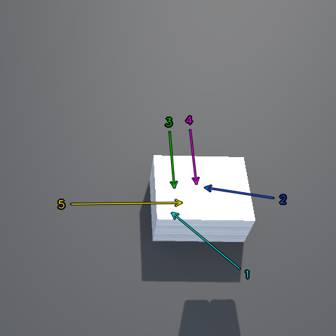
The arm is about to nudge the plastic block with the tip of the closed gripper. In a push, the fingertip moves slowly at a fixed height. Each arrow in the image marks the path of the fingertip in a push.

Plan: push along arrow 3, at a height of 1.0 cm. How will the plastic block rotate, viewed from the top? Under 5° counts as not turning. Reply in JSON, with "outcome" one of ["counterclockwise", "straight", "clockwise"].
{"outcome": "counterclockwise"}
